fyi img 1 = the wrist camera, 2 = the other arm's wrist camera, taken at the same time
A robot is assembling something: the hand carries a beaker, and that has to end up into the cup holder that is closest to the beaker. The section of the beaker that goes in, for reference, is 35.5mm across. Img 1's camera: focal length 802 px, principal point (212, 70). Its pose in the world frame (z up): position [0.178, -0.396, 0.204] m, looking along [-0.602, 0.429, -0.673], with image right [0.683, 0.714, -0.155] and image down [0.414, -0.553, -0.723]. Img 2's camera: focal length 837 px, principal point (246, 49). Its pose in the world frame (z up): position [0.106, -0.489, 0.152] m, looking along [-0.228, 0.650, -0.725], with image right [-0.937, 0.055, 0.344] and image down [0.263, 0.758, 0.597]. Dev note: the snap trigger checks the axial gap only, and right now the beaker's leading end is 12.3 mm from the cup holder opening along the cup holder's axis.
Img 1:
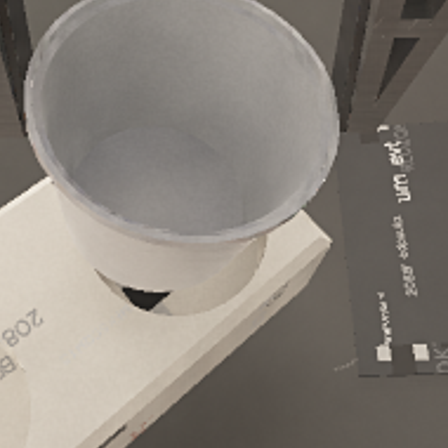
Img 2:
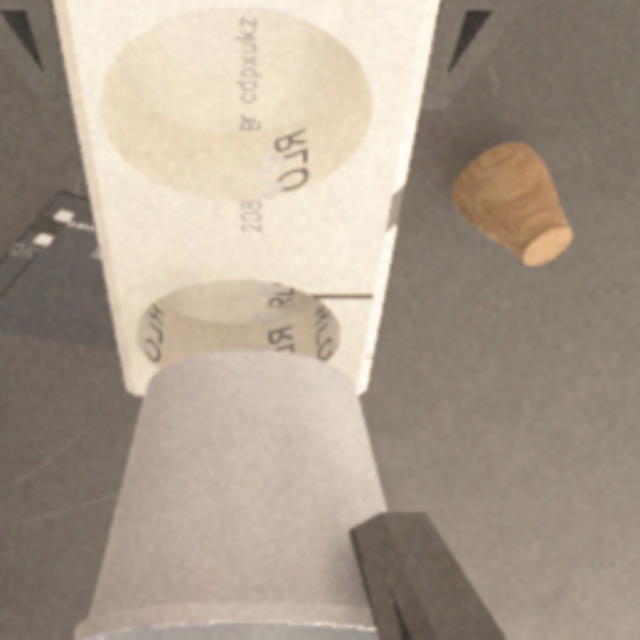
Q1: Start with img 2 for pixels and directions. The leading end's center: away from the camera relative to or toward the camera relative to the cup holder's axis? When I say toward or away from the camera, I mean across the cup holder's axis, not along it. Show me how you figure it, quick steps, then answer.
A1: Img 2: leading end at (250, 392), cup holder at (238, 338)
Img 1: leading end at (157, 202), cup holder at (176, 223)
Let g be the gap along the axis, d the offset away from img 2's camera, and s the offset to the right in img 2
s ≈ 2.2 mm
In img 2 it looks 8.7 mm out along the axis: 0.86 g + 0.5 d = 8.7
In img 1 it looks -4.3 mm across the axis (right is positive): 0.68 d - 0.73 s = -4.3
Solving: g = 12.4 mm, d = -4.0 mm
Final answer: Toward
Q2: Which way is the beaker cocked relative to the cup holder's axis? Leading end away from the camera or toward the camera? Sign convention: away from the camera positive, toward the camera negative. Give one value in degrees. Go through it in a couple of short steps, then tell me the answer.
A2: If it were straight, the beaker would be seen about 63° from end-on
It's seen about 70° from end-on
Its rear end leans 70 - 63 = 7° away from the camera, so its leading end points toward the camera
Final answer: -7
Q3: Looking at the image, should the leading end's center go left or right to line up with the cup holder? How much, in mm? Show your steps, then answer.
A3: Leading end at (250, 392), cup holder at (238, 338)
Gap along the axis ≈ 12.3 mm
Pushed straight in, it lands at (250, 327)
Its miss has a component of 11.9 px right
Scale that way ≈ 5.46 px/mm
Offset = 11.9 / 5.46 = 2.2 mm
Final answer: 2.2 mm left
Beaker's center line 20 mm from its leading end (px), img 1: (172, 148)
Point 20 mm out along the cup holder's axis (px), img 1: (182, 182)
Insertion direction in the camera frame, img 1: [-0.09, 0.54, 0.84]
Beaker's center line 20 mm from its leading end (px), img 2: (251, 524)
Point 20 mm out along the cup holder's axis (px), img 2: (237, 448)
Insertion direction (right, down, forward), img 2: [0.00, -0.65, 0.76]
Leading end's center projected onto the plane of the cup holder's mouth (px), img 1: (155, 226)
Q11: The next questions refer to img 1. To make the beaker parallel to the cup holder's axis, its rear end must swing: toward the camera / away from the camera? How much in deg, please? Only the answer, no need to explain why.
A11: 5° toward
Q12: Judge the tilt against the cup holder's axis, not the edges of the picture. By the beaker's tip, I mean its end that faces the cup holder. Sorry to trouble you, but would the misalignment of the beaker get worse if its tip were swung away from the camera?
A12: No
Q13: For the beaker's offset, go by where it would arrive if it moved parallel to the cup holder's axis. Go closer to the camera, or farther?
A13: Farther.
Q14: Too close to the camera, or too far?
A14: Too close.
